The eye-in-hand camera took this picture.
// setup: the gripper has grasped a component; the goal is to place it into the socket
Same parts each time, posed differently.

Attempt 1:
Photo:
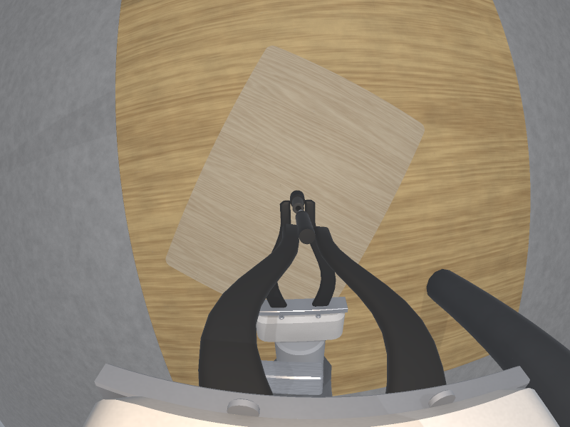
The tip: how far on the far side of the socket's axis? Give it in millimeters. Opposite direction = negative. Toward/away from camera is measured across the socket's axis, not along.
0.8
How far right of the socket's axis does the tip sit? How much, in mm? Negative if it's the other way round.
1.4
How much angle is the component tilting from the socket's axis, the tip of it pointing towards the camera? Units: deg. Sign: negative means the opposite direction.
-7.1
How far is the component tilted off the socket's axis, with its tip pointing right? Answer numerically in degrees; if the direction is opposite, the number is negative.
-1.7
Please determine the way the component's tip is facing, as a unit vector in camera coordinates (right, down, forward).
[0.00, -0.23, 0.97]

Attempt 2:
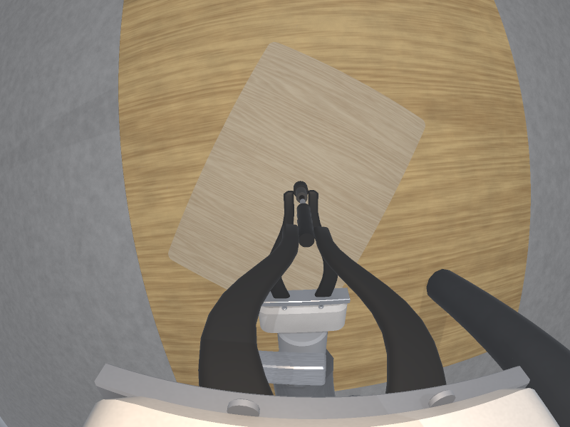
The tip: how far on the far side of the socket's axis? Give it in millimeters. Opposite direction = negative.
-1.2
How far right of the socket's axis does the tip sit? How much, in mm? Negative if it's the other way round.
0.2
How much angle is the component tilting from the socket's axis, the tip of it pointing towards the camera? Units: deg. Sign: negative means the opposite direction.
2.6
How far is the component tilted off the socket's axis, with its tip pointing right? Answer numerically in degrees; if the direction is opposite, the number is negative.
0.8
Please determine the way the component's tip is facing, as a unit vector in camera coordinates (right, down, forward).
[0.02, -0.40, 0.92]

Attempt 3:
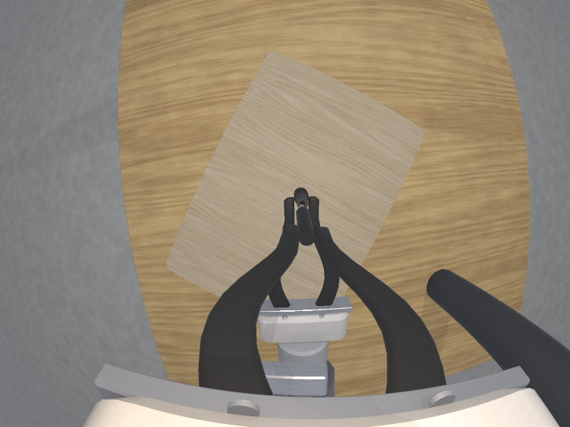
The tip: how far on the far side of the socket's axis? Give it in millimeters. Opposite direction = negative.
-0.3
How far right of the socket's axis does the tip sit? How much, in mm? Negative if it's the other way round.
-1.0
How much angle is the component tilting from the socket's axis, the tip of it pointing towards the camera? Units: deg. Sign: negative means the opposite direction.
0.0
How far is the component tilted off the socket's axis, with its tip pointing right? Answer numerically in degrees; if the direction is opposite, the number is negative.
0.0
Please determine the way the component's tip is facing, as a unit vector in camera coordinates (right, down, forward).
[0.01, -0.31, 0.95]

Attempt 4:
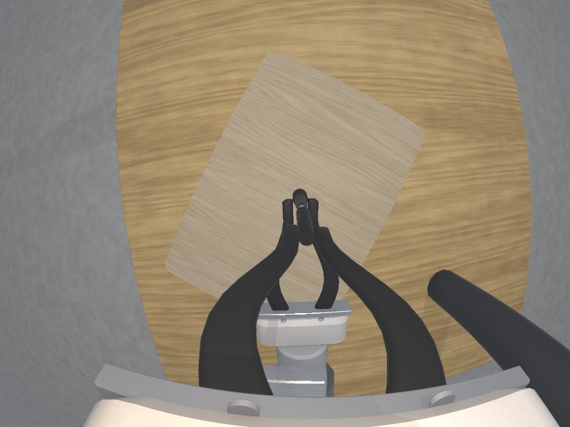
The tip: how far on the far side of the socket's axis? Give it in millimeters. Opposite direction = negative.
0.0
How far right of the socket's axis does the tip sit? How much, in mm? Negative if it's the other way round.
0.0
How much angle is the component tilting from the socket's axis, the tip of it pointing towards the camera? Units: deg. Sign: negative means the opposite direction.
0.0
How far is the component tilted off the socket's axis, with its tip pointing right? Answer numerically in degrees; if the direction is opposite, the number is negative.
0.0
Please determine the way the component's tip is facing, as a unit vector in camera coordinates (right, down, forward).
[0.01, -0.31, 0.95]
